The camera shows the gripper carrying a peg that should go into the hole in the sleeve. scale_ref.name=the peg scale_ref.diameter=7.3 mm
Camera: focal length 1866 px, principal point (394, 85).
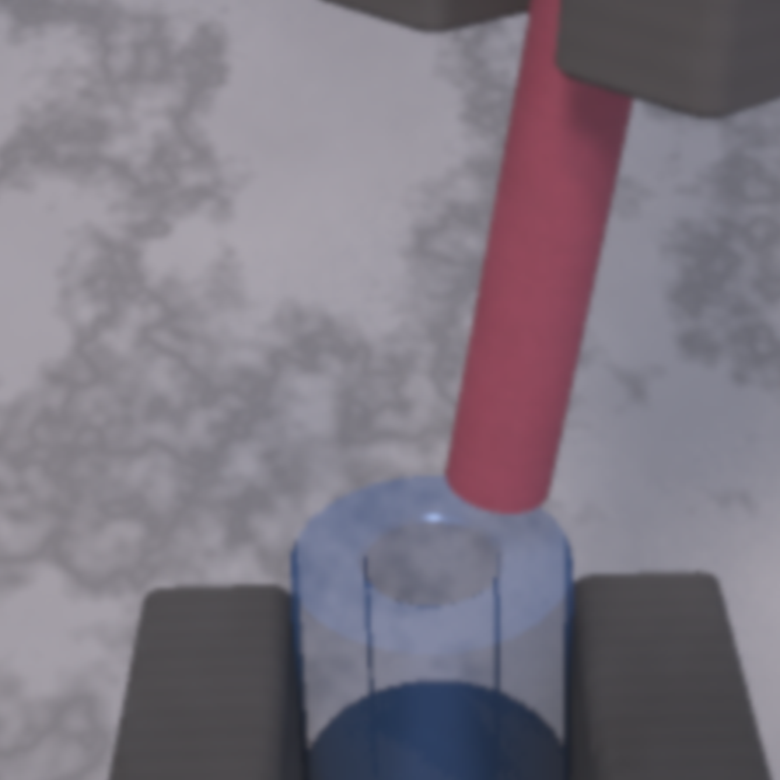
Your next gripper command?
Swing the peg's rear end 9.5° to the left, pivoting on its tip. Move the peg 4.7 mm to the left and 4.0 mm further from the camera. Then guide it straight in.
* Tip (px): (497, 479)
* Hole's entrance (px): (431, 558)
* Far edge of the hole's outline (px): (431, 517)
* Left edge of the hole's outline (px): (363, 559)
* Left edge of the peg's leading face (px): (444, 472)
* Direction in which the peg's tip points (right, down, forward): [-0.14, 0.90, 0.42]
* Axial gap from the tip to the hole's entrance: 9.6 mm
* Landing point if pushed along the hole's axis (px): (498, 593)
